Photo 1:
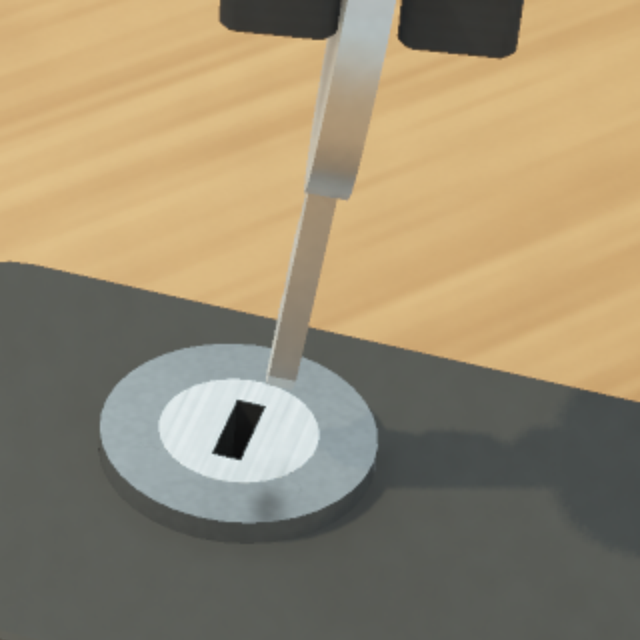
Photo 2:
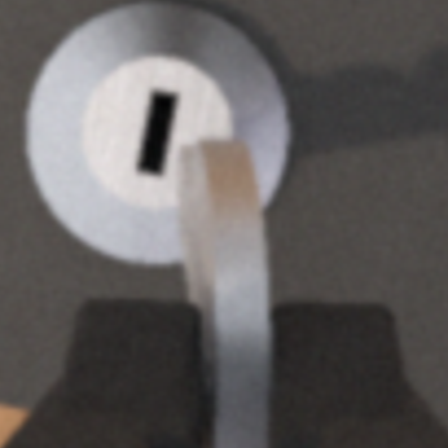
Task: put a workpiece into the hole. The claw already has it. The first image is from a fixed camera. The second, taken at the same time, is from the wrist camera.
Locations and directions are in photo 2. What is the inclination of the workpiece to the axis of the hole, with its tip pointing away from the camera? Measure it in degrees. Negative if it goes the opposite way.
0
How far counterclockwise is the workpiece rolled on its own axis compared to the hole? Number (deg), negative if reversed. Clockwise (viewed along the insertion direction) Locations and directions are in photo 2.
11
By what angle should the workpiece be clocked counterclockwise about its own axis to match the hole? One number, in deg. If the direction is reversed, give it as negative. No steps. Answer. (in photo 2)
-11
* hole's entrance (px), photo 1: (238, 430)
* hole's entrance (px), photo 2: (157, 132)
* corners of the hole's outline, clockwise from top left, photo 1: (237, 399), (266, 406), (240, 461), (211, 454)
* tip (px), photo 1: (280, 378)
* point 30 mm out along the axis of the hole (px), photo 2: (138, 257)
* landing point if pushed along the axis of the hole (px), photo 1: (274, 441)
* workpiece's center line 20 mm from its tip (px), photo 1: (324, 178)
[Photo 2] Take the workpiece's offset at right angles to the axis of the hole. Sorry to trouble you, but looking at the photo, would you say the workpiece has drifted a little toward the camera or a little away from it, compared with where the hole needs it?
away
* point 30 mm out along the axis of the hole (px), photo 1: (264, 122)
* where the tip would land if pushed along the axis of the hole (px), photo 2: (191, 143)
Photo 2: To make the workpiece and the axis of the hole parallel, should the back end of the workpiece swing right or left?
left
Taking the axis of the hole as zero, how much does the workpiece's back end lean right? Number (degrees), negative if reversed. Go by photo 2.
6
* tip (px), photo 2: (189, 167)
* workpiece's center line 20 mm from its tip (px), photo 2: (207, 258)
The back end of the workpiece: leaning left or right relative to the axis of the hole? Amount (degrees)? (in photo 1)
6° right
